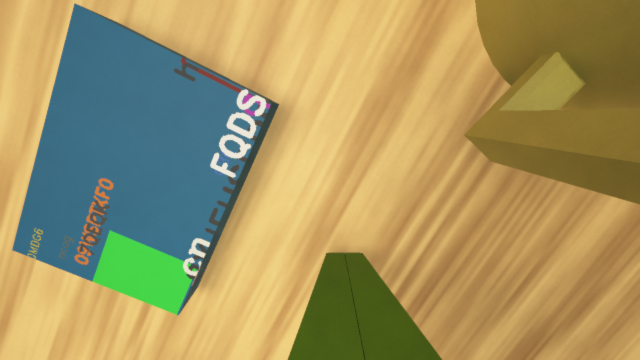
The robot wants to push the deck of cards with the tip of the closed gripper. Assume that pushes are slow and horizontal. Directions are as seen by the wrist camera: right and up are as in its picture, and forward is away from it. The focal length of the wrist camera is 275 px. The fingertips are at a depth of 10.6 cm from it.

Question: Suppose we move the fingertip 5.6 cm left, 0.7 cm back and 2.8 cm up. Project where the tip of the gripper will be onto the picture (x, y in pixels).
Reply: (190, 187)

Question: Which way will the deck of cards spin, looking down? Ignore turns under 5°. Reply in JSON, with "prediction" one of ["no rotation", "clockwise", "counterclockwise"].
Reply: {"prediction": "no rotation"}

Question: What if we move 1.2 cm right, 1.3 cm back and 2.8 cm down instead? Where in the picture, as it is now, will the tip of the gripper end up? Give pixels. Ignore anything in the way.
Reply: (381, 350)

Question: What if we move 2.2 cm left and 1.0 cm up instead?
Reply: (287, 232)

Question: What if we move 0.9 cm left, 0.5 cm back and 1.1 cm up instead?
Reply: (320, 233)

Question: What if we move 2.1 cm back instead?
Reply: (349, 276)
